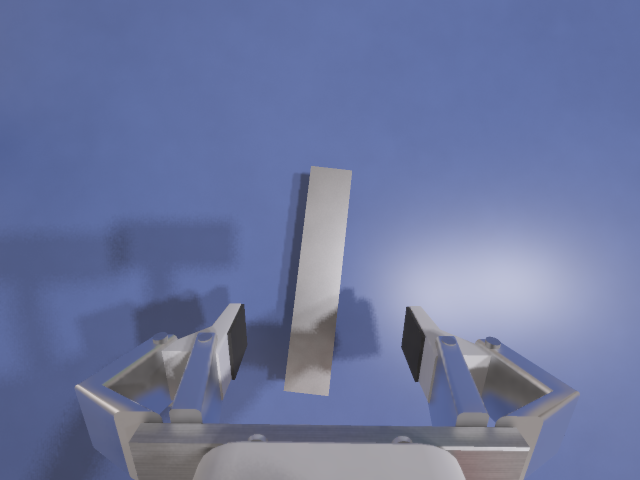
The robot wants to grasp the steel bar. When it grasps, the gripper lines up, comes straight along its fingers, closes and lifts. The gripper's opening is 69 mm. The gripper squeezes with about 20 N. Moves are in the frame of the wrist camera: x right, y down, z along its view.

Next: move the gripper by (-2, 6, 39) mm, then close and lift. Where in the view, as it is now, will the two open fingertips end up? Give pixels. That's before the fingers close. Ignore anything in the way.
(259, 316) and (380, 317)

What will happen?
It's held firmly, and lifts cleanly.

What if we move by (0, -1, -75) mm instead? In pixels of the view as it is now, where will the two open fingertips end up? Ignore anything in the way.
(141, 439) and (519, 443)

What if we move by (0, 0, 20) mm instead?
(256, 313) and (392, 315)

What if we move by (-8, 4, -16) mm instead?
(215, 347) and (394, 350)

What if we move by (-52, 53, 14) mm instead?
(146, 425) and (288, 426)
